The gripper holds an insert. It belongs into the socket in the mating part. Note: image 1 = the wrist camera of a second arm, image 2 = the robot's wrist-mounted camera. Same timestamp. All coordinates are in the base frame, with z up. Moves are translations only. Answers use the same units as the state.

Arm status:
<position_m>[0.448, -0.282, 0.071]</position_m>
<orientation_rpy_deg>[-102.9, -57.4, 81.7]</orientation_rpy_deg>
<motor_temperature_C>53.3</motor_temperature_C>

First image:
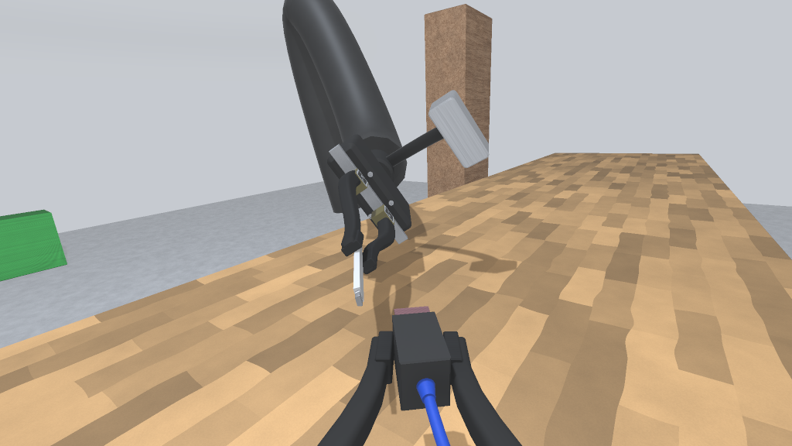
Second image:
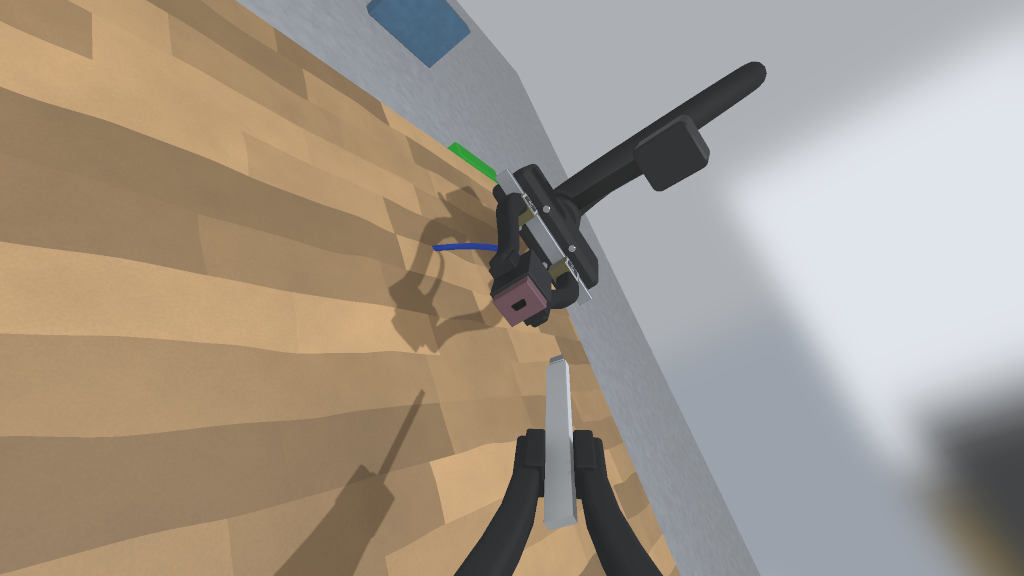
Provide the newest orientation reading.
[-102.9, -57.4, 81.7]
